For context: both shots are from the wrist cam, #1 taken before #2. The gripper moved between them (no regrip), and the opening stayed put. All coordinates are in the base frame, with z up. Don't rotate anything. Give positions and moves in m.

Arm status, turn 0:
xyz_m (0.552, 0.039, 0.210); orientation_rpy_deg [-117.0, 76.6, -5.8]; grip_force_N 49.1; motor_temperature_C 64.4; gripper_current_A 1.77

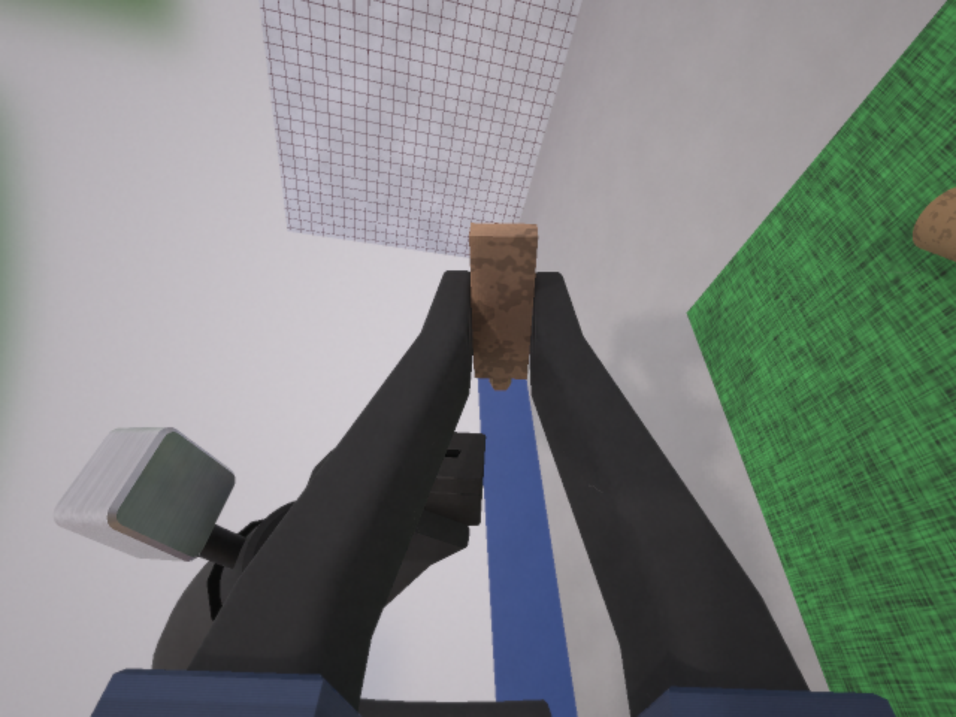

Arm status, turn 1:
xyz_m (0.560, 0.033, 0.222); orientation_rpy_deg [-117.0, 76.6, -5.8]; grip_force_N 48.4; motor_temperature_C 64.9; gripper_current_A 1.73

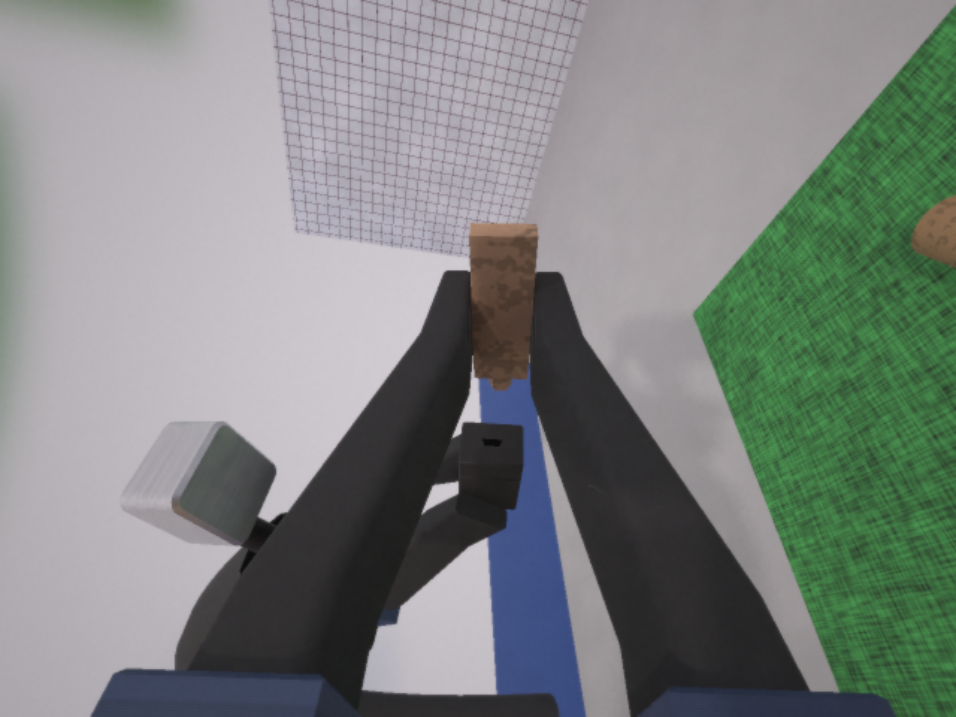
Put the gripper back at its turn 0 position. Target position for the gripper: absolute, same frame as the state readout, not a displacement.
(0.552, 0.039, 0.210)
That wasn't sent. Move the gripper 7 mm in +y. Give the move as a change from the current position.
(0.000, 0.007, 0.000)
